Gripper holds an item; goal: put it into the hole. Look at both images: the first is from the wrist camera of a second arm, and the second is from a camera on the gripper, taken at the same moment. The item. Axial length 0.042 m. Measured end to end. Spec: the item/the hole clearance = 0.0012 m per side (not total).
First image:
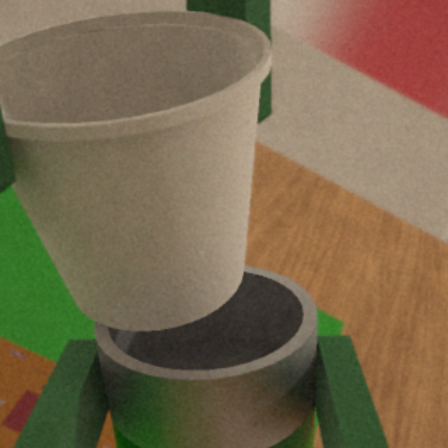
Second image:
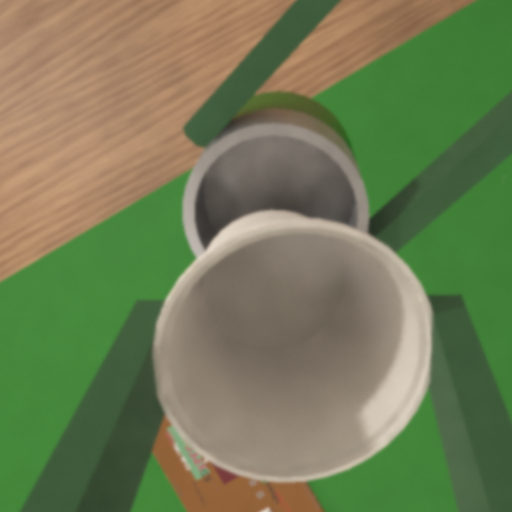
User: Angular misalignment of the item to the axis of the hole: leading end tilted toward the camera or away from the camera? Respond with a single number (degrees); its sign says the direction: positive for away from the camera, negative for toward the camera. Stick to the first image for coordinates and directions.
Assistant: 9
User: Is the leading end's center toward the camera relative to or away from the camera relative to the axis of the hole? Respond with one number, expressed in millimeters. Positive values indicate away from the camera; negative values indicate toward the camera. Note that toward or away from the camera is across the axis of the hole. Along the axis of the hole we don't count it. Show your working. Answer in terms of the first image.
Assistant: The first image: leading end at (158, 274), hole at (206, 313)
The second image: leading end at (274, 283), hole at (276, 217)
Let g be the gap along the axis, d the offset away from the first image's camera, and s the offset to the right in the first image
s ≈ -8.4 mm
In the first image it looks 8.6 mm out along the axis: 0.86 g + 0.51 d + 0.02 s = 8.6
In the second image it looks 15.1 mm out along the axis: 0.31 g + 0.81 d - 0.49 s = 15.1
Solving: g = 2.8 mm, d = 12.5 mm
=> 12.5
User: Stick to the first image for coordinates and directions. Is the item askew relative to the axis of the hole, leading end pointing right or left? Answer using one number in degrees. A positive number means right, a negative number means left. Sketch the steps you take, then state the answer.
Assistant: Leading end at (158, 274)
30 mm back along its center line: (129, 132)
If it were straight, that would be at (139, 122)
The difference has a component of 9.9 px left
At about 5.83 px/mm, that's 9.9 / 5.83 = 1.7 mm
Its rear end leans asin(1.7 / 30) = 3° that way, so its leading end points right
=> 3
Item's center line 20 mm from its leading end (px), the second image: (284, 314)
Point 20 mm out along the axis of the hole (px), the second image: (273, 249)
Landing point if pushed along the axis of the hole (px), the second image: (274, 278)
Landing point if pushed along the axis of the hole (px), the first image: (160, 287)
